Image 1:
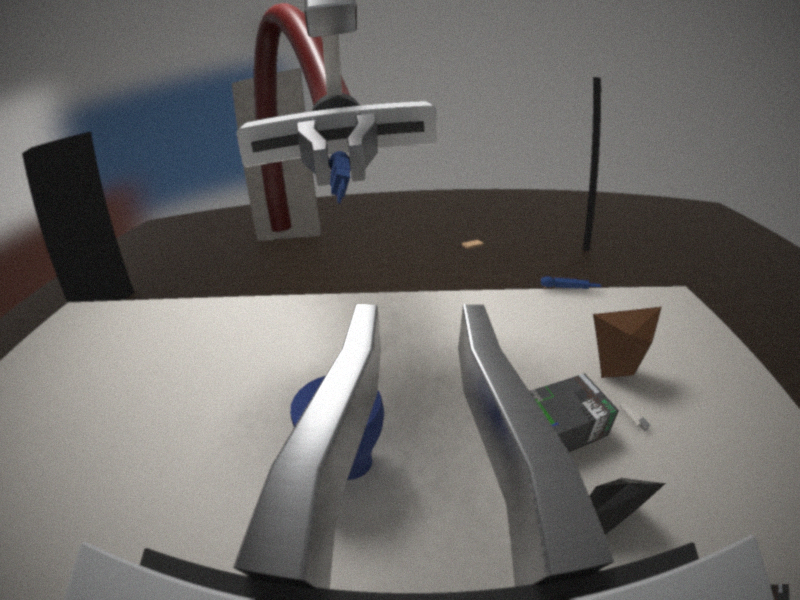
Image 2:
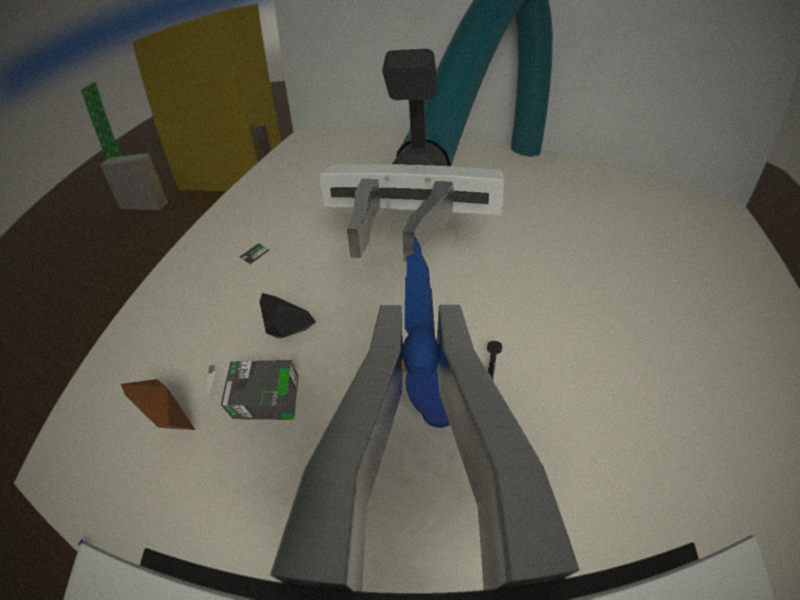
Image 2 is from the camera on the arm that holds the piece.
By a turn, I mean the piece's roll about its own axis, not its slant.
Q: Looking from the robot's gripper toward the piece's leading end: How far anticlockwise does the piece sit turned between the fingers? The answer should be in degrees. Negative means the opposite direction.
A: 22
